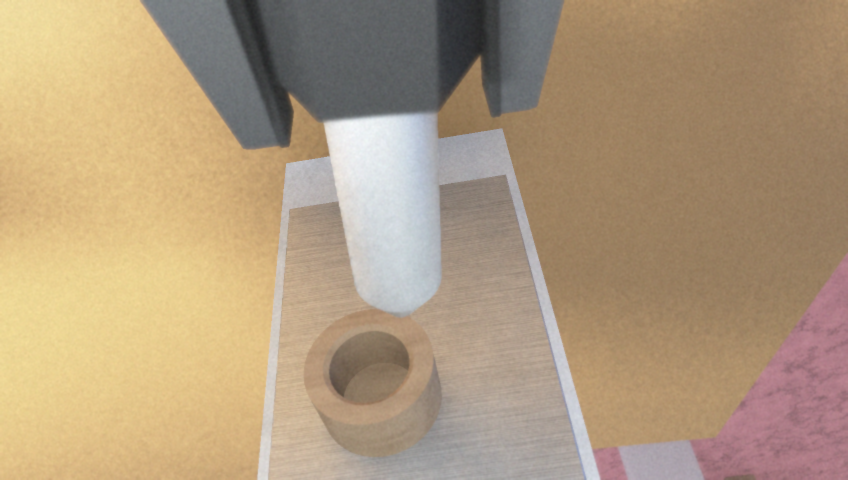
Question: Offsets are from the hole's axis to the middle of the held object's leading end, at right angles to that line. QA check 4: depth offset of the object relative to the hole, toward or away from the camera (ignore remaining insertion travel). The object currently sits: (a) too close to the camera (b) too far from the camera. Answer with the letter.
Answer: b
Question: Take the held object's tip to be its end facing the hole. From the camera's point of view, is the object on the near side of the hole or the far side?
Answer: The far side.
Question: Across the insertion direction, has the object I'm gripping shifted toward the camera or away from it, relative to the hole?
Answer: It has shifted away from the camera.
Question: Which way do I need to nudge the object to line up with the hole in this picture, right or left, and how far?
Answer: Left, 10.4 mm
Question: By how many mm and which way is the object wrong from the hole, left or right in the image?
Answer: 10.4 mm right
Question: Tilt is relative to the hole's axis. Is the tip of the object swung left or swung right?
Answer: It's swung left.
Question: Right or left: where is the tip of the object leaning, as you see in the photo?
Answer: left
